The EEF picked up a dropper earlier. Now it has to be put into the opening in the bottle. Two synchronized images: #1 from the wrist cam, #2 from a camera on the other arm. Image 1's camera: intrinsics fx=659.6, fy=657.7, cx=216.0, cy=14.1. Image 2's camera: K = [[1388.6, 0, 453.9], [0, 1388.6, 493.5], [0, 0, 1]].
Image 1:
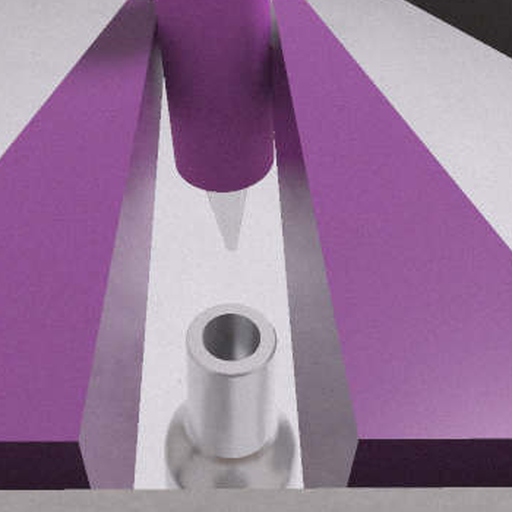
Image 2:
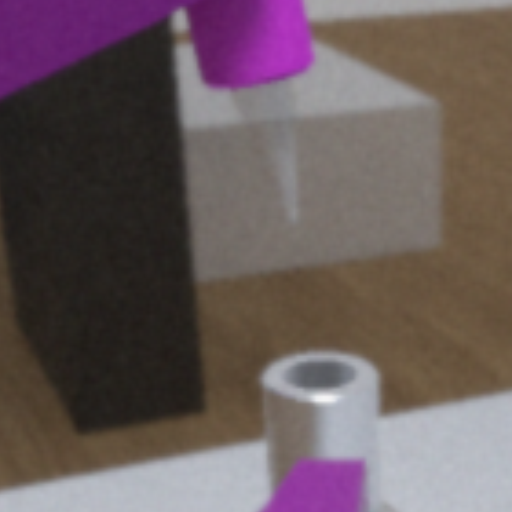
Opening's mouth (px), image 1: (231, 336)
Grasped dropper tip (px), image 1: (231, 247)
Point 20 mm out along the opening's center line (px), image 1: (231, 254)
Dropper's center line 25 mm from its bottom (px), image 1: (223, 140)
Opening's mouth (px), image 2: (320, 374)
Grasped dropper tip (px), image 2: (292, 221)
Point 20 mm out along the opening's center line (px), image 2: (314, 249)
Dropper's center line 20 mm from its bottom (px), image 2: (261, 82)
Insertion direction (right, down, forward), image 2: [-0.01, 0.88, 0.48]
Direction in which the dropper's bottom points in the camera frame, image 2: [0.16, 0.88, 0.44]
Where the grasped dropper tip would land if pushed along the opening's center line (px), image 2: (299, 374)
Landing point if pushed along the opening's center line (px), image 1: (231, 349)

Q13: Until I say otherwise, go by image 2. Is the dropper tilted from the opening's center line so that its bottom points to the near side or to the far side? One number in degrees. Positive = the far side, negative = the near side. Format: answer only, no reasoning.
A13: -3

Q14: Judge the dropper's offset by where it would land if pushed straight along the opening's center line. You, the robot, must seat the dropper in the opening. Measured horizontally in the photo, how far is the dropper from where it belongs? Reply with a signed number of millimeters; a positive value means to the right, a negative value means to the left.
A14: -3.1 mm

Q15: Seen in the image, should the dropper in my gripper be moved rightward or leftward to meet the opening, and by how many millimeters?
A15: Rightward, 3.1 mm

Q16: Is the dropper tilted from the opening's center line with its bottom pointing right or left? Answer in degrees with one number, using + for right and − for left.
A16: 10
